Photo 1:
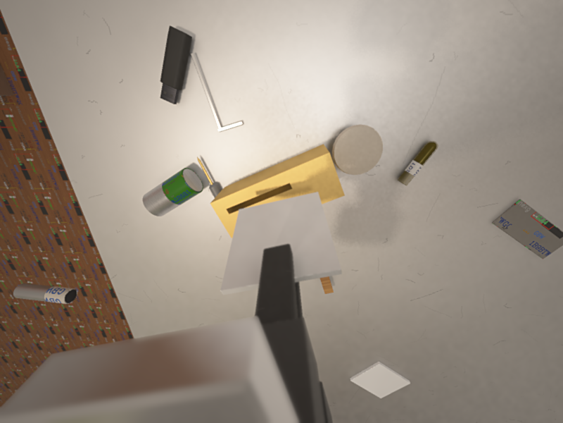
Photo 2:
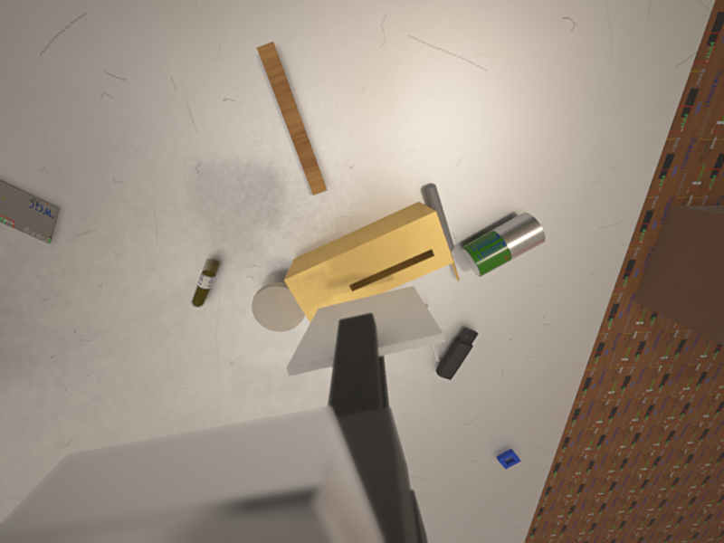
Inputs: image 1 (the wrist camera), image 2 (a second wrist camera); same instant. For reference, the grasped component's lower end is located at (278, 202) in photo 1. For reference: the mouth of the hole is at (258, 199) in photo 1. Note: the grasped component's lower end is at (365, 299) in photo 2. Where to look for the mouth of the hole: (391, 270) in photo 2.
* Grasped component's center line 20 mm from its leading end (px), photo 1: (278, 220)
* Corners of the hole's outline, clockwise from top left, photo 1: (225, 209), (289, 182), (292, 188), (229, 214)
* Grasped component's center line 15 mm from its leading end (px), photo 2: (365, 308)
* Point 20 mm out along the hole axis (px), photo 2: (396, 283)
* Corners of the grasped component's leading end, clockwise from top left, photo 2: (318, 308), (413, 285), (414, 291), (319, 313)
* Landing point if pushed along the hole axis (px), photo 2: (363, 282)
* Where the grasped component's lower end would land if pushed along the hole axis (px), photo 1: (280, 190)
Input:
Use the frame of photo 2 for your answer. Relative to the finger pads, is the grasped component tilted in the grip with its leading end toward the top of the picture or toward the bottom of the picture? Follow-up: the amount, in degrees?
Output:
Down, 12°
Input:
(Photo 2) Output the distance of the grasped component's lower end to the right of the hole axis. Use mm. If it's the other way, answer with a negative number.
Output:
-19.4
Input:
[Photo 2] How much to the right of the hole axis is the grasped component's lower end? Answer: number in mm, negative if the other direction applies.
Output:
-19.4
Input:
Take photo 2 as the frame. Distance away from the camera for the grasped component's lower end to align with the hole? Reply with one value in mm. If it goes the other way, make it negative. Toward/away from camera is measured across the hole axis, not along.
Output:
-2.4
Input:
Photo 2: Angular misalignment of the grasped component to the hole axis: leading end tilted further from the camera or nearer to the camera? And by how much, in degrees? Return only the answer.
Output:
Further, 11°
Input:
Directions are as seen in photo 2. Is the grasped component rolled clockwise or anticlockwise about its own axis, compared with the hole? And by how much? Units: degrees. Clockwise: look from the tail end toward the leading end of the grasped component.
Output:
Clockwise, 10°
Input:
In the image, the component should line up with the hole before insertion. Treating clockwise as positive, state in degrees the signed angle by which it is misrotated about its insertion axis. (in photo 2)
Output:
+10°
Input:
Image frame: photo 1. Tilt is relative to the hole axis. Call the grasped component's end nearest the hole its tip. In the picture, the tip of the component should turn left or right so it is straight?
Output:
right
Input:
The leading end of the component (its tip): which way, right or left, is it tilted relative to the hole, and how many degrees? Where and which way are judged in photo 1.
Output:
Left, 8°
